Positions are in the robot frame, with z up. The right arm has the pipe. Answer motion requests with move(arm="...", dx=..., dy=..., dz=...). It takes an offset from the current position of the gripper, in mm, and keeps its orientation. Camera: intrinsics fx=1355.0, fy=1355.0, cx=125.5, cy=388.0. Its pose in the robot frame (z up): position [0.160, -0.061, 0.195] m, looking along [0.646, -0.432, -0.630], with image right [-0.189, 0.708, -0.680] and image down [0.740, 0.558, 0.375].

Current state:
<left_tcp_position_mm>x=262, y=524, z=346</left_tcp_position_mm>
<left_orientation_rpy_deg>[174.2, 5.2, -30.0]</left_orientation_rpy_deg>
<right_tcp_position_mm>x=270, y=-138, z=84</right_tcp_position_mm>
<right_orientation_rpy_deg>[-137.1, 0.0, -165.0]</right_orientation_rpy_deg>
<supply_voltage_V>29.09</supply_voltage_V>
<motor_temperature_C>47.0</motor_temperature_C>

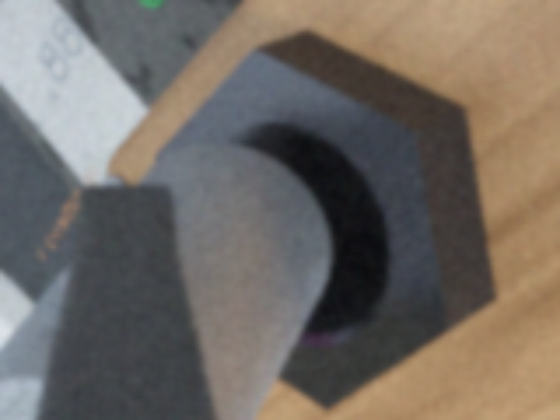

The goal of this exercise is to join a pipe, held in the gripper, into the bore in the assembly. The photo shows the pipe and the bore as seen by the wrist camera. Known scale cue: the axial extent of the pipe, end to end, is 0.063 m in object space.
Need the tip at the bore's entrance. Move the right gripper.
move(arm="right", dx=-2, dy=6, dz=-7)
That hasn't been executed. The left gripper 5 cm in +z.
move(arm="left", dx=0, dy=0, dz=50)
